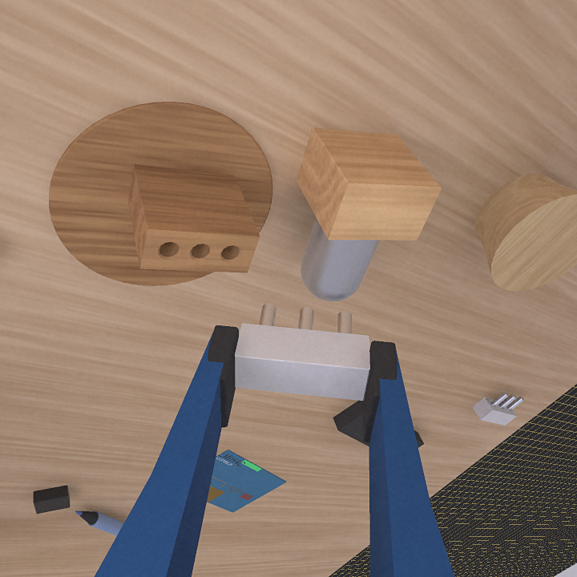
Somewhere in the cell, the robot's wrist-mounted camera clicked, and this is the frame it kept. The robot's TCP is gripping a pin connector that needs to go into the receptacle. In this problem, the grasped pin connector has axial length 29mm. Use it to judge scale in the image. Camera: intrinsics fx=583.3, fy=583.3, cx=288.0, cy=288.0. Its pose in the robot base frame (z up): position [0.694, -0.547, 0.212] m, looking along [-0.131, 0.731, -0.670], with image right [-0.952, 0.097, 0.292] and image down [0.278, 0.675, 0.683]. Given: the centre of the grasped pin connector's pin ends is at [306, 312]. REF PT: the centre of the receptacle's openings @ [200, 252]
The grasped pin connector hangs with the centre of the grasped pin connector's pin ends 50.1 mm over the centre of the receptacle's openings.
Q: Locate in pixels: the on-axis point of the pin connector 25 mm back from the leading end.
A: [301, 369]
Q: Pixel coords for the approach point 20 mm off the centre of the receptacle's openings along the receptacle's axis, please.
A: [211, 288]
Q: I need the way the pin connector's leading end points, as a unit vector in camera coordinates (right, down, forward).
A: [0.09, -0.61, 0.79]
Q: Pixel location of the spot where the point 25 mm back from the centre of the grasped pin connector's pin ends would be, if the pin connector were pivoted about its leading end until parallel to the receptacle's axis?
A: [334, 374]
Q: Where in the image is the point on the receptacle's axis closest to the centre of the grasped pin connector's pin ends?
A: [230, 352]
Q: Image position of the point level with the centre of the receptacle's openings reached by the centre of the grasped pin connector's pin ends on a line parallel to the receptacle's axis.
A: [265, 217]
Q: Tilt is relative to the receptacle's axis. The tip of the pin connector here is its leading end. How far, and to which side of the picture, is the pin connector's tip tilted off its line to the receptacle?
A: 20° to the right
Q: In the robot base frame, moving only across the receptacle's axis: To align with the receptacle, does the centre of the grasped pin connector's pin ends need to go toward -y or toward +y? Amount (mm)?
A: +y, 8.2 mm
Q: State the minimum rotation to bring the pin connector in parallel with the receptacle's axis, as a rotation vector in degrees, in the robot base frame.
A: [-10, -21, 0]
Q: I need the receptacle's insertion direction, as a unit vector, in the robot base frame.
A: [0.00, 0.00, -1.00]
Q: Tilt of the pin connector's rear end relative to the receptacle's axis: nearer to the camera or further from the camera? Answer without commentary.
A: nearer
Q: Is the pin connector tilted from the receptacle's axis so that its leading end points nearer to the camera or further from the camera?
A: further
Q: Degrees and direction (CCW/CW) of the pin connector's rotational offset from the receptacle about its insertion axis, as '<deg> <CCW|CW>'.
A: 15 CCW
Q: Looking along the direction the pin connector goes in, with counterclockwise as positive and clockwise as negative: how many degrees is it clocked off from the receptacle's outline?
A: 15°
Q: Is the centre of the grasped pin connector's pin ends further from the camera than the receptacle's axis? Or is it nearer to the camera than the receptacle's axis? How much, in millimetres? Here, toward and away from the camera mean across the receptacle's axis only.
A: nearer, 5.6 mm
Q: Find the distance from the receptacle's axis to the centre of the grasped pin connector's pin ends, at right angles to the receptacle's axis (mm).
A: 27.7 mm
